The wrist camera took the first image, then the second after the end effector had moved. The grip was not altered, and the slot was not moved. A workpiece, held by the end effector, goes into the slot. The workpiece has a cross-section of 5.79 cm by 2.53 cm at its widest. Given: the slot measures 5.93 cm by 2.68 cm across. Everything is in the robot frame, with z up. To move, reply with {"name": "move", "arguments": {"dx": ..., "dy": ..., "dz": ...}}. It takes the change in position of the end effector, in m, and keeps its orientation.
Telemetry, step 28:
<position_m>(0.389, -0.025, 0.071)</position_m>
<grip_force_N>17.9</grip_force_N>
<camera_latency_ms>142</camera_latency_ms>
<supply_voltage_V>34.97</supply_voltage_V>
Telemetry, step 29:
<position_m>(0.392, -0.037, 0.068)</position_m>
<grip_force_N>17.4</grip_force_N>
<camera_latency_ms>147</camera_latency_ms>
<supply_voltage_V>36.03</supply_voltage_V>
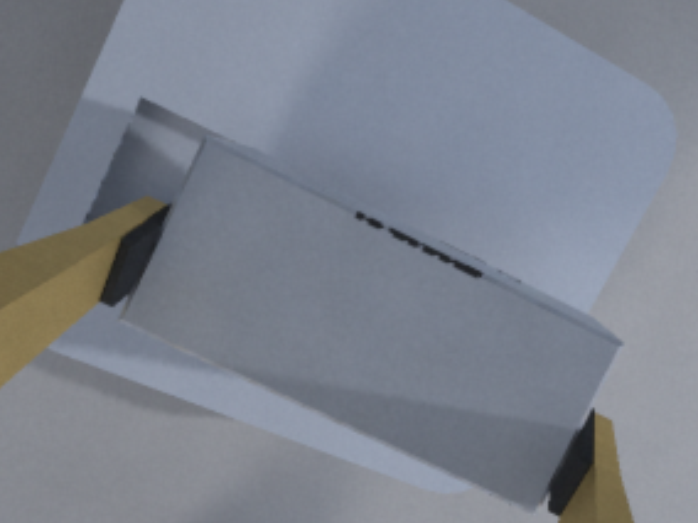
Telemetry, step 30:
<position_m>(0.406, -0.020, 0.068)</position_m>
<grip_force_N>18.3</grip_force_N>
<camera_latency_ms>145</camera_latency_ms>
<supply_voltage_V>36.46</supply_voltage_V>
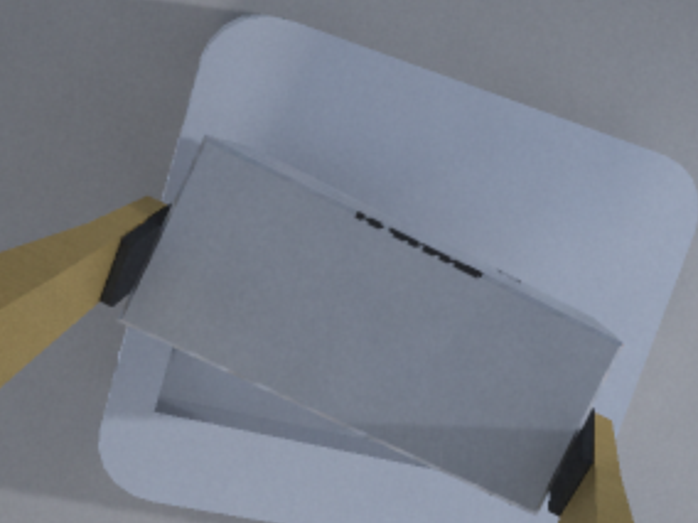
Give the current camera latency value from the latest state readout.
145 ms
